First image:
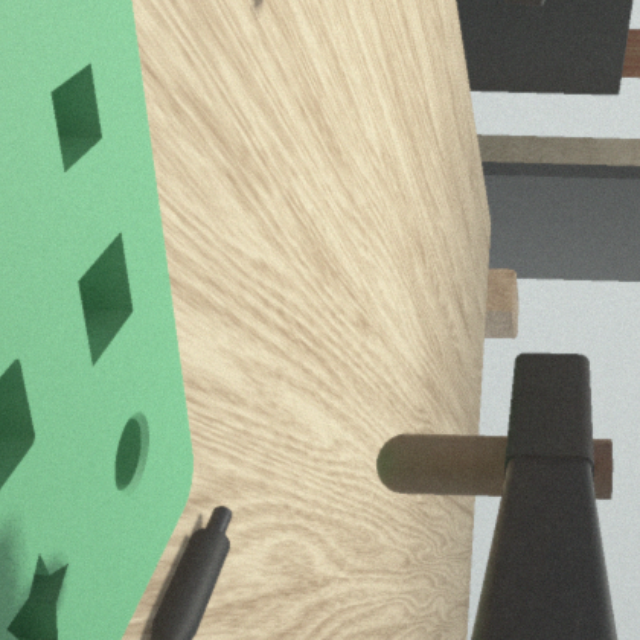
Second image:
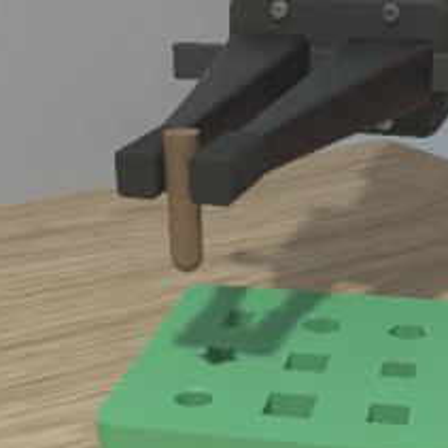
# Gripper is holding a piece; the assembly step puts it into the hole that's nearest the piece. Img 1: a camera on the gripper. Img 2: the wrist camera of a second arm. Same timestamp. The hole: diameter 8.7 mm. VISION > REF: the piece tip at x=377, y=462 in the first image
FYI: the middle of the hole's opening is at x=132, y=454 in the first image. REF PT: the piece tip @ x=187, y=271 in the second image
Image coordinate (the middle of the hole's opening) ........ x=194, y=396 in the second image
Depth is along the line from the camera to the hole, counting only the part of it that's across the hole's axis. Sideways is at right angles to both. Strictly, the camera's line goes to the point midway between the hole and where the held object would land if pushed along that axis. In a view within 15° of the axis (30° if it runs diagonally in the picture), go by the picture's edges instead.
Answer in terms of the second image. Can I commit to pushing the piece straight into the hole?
Yes. It's lined up and straight, so guide it straight in.
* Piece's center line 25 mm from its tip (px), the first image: x=573, y=468
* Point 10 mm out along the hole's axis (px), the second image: x=192, y=358
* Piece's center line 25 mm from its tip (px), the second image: x=182, y=155
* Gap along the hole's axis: 31 mm
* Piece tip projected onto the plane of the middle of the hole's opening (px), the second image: x=193, y=396
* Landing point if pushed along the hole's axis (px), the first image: x=132, y=455
